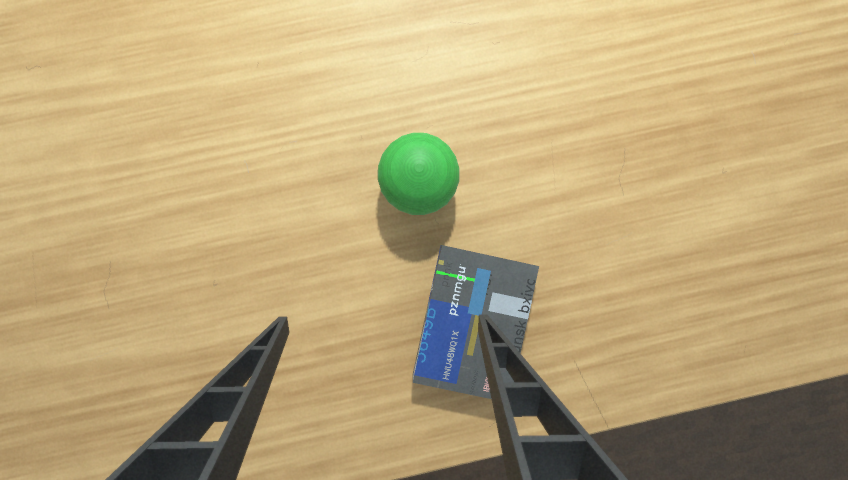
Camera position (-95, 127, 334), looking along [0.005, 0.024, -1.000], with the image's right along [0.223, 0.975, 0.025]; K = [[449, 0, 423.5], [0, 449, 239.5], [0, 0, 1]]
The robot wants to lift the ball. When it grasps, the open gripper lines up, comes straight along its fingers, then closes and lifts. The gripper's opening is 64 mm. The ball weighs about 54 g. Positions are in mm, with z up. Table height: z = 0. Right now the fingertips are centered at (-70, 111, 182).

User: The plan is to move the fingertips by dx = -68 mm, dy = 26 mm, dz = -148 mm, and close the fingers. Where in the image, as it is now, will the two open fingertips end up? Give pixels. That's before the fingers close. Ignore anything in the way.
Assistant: (365, 175) and (461, 174)

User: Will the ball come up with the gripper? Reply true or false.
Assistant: true
